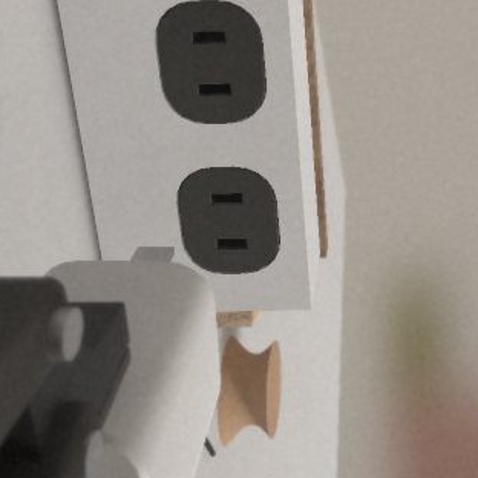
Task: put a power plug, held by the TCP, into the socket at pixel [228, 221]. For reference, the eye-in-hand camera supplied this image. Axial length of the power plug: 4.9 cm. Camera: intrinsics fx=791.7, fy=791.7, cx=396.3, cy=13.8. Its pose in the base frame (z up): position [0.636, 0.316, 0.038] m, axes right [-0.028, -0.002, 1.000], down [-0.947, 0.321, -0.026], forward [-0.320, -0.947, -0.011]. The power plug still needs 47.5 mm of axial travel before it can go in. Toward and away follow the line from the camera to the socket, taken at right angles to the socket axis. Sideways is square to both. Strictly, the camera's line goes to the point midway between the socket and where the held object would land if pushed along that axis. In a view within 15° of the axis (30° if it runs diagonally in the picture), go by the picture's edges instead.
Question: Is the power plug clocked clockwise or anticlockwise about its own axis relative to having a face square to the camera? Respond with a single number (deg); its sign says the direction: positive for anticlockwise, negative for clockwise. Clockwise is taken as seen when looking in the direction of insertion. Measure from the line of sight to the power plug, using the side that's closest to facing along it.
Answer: 27
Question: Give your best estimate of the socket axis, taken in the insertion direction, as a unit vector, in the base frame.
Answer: [0.00, -1.00, 0.00]
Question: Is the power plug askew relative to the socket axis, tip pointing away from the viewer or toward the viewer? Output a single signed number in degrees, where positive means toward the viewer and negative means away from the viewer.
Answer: -2
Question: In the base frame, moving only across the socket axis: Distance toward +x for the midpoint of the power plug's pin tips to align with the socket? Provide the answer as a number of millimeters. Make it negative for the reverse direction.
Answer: -19.3
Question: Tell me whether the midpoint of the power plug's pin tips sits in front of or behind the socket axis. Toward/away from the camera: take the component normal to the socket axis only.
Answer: in front
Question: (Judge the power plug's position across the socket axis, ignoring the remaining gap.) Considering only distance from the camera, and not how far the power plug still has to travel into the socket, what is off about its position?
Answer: It is too close to the camera
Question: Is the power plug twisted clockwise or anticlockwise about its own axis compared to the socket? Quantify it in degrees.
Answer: clockwise, 2°
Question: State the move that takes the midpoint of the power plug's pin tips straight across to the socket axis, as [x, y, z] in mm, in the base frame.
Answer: [-19.3, 0.0, 0.7]
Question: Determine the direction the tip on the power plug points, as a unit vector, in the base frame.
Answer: [-0.05, -1.00, 0.01]
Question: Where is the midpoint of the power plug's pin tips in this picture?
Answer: (160, 280)
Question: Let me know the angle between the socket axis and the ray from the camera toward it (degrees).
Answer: 35°
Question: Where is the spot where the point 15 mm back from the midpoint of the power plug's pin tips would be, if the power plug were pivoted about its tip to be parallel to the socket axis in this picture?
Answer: (133, 340)
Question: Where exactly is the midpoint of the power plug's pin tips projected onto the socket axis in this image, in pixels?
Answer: (176, 367)
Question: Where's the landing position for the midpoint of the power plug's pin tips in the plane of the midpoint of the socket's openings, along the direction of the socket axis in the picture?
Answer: (218, 150)
